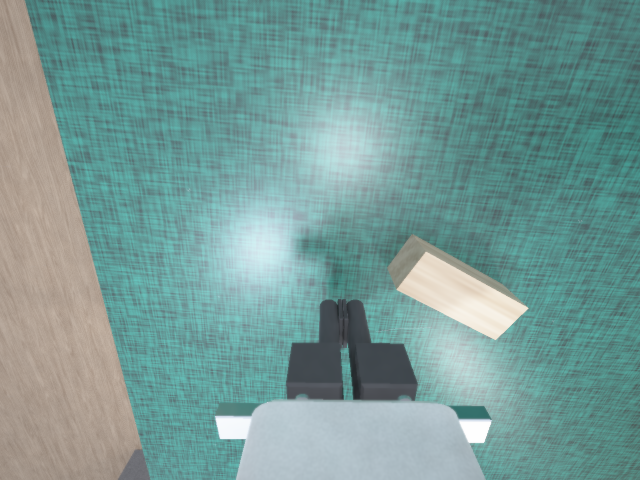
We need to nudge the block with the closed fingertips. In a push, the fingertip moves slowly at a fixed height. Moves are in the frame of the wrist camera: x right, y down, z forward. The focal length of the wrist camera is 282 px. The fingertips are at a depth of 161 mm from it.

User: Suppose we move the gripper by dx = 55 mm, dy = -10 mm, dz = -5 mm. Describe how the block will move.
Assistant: It slides, and turns clockwise by about 15° (seen from above).

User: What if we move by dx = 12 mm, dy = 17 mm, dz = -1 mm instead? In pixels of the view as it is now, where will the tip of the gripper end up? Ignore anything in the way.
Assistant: (363, 343)

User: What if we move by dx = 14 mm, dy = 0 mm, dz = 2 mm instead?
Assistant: (364, 311)

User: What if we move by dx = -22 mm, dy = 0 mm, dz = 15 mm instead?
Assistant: (303, 306)

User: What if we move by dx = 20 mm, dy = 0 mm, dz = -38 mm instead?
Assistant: (394, 335)

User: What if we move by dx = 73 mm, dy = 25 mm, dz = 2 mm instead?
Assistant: (467, 354)
